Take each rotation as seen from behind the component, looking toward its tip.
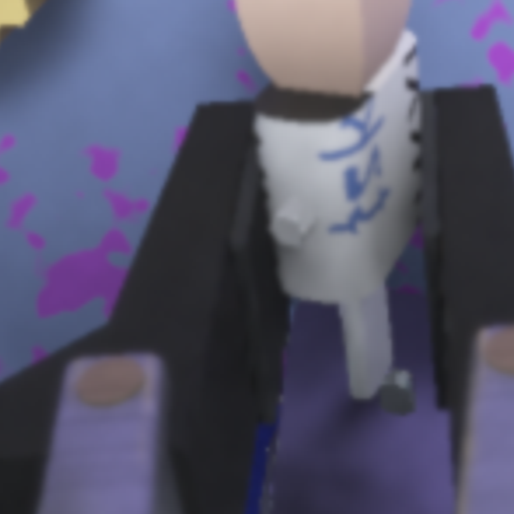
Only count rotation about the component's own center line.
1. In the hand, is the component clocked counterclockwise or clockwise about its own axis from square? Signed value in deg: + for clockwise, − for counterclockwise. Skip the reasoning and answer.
21
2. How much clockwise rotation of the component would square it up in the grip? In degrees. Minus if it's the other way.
-21
